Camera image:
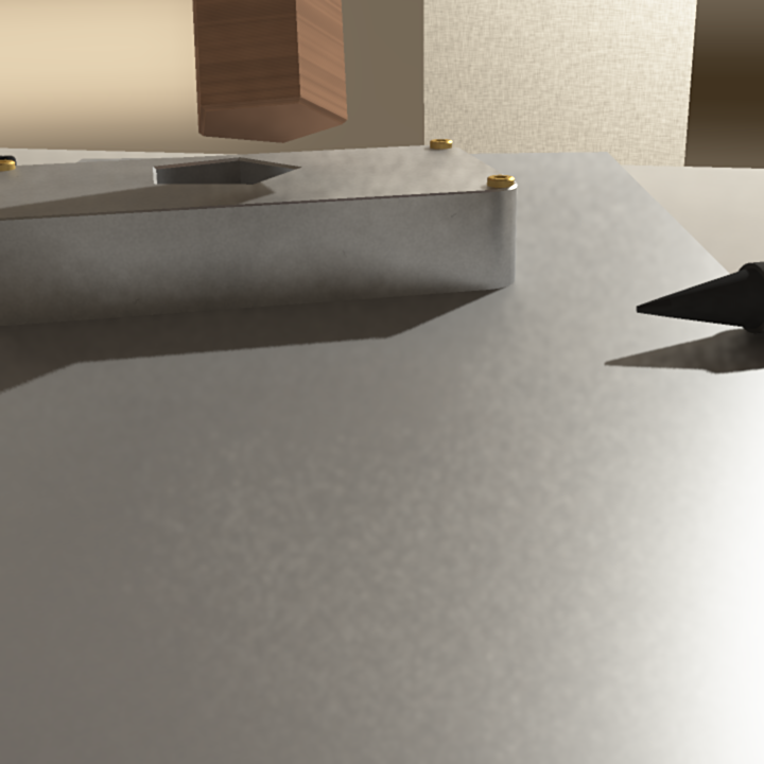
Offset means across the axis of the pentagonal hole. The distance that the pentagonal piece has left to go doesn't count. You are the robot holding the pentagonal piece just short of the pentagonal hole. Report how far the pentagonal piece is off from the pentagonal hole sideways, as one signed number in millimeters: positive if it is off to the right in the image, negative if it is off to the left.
+13 mm

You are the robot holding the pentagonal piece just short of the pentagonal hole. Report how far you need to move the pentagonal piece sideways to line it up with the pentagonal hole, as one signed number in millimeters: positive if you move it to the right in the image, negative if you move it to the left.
-13 mm

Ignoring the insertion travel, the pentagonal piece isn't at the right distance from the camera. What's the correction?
Move it farther from the camera.

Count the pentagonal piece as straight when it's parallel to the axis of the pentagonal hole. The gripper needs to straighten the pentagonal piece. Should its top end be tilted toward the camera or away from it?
toward

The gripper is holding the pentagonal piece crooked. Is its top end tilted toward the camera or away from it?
away

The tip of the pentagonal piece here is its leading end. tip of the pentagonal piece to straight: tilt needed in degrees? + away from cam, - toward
+23°
